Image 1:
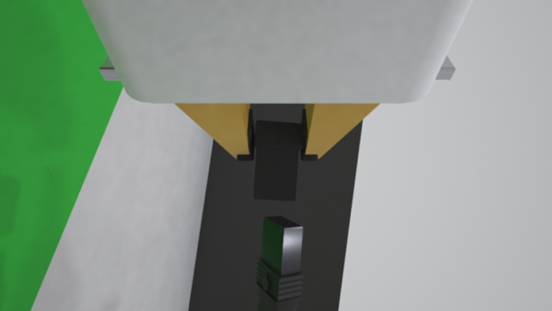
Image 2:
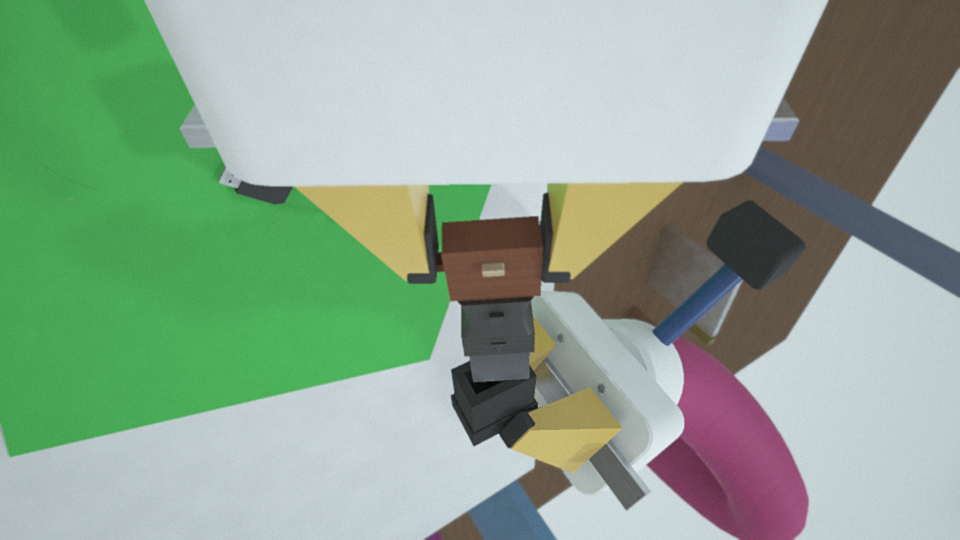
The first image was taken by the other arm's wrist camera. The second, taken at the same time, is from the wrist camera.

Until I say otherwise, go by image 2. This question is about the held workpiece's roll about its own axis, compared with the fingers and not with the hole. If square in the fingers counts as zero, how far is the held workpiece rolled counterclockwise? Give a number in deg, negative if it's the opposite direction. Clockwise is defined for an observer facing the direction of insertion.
2
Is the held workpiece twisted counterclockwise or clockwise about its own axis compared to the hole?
clockwise
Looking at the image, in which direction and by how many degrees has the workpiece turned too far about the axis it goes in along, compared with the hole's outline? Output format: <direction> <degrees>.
clockwise 26
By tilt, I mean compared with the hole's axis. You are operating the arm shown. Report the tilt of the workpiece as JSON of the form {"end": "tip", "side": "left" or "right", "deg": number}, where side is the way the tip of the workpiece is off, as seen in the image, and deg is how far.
{"end": "tip", "side": "right", "deg": 2}
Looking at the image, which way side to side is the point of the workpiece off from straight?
Right
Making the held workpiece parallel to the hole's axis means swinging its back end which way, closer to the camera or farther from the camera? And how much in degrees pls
farther, 1 degree
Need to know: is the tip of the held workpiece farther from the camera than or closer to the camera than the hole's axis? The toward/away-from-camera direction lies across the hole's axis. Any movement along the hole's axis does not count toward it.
closer
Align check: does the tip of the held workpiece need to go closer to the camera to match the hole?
no
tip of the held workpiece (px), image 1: (282, 221)
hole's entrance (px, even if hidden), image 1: (272, 195)
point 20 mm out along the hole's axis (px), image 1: (270, 233)
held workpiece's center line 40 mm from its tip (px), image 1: (277, 294)
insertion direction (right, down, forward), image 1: [0.07, -1.00, -0.01]
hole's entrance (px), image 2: (493, 372)
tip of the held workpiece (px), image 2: (500, 368)
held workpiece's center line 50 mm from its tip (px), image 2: (495, 295)
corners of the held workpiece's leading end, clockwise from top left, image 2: (474, 358), (525, 355), (527, 378), (474, 381)
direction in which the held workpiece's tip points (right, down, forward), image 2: [0.06, 0.63, 0.78]
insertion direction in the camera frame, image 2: [0.03, 0.64, 0.77]
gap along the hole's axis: 13.5 mm
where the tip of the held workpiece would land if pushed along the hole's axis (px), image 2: (500, 384)
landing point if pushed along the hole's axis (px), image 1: (284, 196)
